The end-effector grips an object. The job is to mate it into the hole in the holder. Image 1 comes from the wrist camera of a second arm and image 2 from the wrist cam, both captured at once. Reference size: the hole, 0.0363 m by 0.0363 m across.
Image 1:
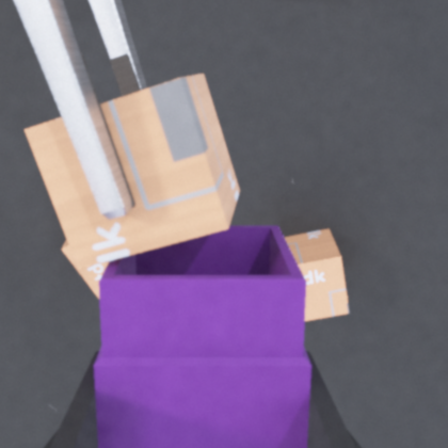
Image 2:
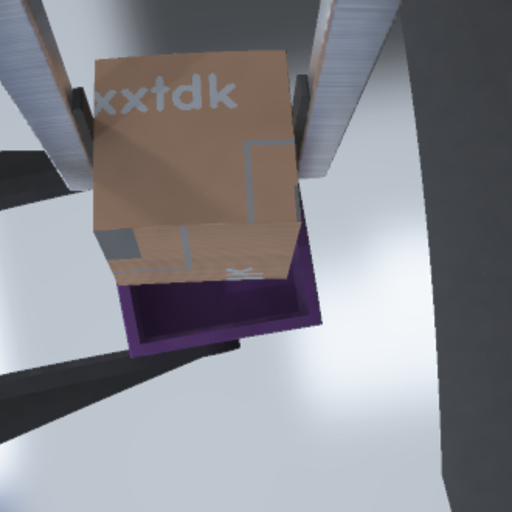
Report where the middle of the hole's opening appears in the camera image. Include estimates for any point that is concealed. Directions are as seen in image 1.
(202, 248)

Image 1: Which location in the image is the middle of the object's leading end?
(167, 226)

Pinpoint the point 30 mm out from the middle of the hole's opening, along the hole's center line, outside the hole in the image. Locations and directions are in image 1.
(202, 119)

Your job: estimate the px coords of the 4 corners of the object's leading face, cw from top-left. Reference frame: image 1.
(121, 224), (239, 191), (228, 229), (78, 269)

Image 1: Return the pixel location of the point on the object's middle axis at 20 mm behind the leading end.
(138, 144)

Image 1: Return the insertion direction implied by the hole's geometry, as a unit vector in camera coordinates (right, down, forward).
[0.00, 0.97, 0.24]

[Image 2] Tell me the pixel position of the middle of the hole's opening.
(209, 244)

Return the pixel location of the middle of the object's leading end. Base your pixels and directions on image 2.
(199, 204)

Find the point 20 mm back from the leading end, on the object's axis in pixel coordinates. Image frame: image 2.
(195, 160)

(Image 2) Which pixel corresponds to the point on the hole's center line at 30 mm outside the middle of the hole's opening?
(213, 237)

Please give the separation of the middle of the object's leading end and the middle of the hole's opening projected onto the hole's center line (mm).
5.5

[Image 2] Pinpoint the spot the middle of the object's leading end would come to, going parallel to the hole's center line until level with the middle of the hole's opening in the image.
(199, 206)

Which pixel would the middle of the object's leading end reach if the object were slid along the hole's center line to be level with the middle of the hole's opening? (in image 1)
(167, 249)

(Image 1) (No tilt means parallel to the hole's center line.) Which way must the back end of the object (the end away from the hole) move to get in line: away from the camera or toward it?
Toward it

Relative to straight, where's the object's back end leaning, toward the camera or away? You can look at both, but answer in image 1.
It's leaning away from the camera.

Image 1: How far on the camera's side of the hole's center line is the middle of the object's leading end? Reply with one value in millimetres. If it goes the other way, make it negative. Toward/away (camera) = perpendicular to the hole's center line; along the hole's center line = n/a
+0.5

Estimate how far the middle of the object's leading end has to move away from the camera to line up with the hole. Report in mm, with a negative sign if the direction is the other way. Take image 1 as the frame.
+0.5

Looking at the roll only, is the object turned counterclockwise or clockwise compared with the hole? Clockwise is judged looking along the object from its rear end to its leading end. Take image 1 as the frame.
clockwise

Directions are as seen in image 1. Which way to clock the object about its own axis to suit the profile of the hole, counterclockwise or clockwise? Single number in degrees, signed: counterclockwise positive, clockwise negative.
+8

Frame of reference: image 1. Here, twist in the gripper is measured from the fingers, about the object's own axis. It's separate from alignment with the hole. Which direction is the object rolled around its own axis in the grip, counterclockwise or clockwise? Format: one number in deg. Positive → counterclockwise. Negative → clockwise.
0

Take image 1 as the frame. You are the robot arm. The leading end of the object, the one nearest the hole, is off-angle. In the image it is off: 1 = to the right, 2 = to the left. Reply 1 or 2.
1

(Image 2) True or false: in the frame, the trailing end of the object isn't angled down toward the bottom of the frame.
True

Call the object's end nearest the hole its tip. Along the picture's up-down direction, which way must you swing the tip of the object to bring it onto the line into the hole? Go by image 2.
Upward

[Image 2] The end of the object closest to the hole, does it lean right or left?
It leans right.
